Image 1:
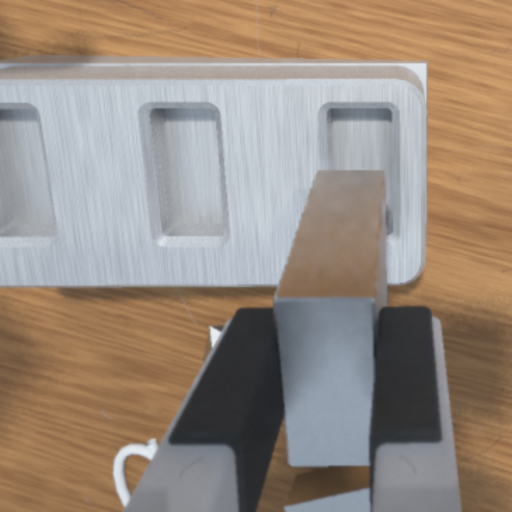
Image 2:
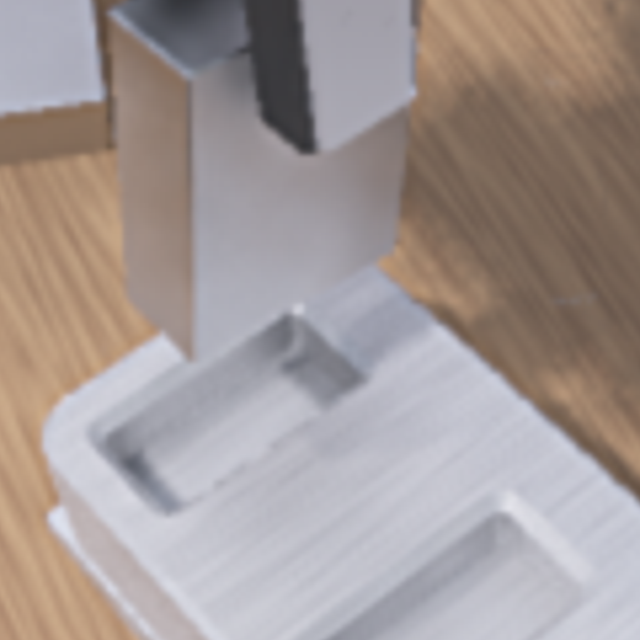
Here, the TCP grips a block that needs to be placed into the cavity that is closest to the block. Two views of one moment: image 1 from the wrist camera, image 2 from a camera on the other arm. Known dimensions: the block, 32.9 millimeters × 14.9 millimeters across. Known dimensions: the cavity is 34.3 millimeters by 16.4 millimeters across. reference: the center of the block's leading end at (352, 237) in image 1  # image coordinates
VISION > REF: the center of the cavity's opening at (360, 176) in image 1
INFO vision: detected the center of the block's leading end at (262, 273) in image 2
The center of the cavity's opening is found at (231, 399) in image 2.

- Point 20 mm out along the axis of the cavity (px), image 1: (354, 203)
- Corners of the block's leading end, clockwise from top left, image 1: (317, 171), (383, 171), (385, 297), (324, 297)
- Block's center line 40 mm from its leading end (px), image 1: (332, 362)
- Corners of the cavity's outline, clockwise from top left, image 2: (96, 430), (291, 300), (365, 369), (167, 507)
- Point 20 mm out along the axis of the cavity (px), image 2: (217, 308)
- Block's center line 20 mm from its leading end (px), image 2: (265, 158)
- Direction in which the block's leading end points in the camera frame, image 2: [-0.02, 0.51, 0.86]
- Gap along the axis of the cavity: 21.6 mm
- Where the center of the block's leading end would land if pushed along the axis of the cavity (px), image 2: (274, 372)
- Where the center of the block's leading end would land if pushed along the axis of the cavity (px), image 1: (359, 202)
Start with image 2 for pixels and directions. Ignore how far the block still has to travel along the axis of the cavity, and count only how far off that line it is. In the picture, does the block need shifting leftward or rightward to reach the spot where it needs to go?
It needs shifting leftward.
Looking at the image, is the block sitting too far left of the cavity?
No
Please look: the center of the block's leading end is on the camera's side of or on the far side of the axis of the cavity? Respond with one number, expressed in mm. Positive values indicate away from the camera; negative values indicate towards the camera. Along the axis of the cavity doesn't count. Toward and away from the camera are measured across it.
+3.6
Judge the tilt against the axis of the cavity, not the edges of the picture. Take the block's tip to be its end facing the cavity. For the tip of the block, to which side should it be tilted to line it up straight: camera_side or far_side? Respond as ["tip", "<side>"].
["tip", "far_side"]
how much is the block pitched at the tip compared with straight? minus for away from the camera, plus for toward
+3°
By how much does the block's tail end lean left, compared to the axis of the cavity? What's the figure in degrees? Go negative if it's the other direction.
-6
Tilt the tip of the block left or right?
Right
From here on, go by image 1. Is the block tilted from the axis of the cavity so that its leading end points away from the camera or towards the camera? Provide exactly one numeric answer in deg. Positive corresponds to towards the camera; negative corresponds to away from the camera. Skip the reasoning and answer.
+7
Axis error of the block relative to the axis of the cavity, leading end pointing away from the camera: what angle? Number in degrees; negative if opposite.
-7
